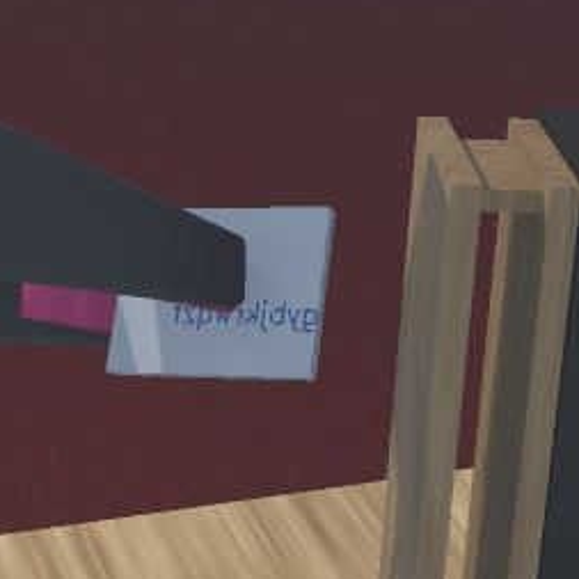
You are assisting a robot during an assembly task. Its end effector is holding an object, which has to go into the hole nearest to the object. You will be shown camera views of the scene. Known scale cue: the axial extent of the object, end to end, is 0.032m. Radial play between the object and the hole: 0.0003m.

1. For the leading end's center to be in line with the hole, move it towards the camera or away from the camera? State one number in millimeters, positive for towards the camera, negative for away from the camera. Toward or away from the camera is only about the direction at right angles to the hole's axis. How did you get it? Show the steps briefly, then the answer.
Leading end at (323, 292), hole at (418, 292)
Gap along the axis ≈ 12.4 mm
Pushed straight in, it lands at (411, 293)
Its miss has a component of 6.6 px away from the camera
Scale that way ≈ 1.33 px/mm
Offset = 6.6 / 1.33 = 5.0 mm
Answer: 5.0
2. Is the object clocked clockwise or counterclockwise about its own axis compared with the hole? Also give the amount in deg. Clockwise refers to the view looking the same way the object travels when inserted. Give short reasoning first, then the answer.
Across its leading end, its midline runs from (313, 378) to (332, 209)
Matched to the hole, that would run from (337, 371) to (308, 211)
So it's rolled about 40° counterclockwise
Answer: 40 degrees counterclockwise
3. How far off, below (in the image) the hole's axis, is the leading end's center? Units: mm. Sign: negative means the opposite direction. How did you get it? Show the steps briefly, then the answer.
Leading end at (323, 292), hole at (418, 292)
Gap along the axis ≈ 12.4 mm
Pushed straight in, it lands at (411, 293)
Its miss has a component of 1.3 px down in the image
Scale that way ≈ 7.34 px/mm
Offset = 1.3 / 7.34 = 0.2 mm
Answer: 0.2
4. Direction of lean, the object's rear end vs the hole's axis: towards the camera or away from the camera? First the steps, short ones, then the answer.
If it were straight, the object would be seen about 82° from end-on
It's seen about 114° from end-on
Its rear end leans 114 - 82 = 32° away from the camera, so its leading end points towards the camera
Answer: away
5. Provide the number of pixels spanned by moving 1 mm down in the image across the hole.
7.4
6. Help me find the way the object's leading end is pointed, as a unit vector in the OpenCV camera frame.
[0.92, -0.05, -0.40]
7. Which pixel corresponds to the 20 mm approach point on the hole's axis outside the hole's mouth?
(272, 290)
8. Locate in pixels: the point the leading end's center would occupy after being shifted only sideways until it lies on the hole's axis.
(328, 291)
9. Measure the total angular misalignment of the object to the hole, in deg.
32
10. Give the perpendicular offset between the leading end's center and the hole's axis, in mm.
5.0
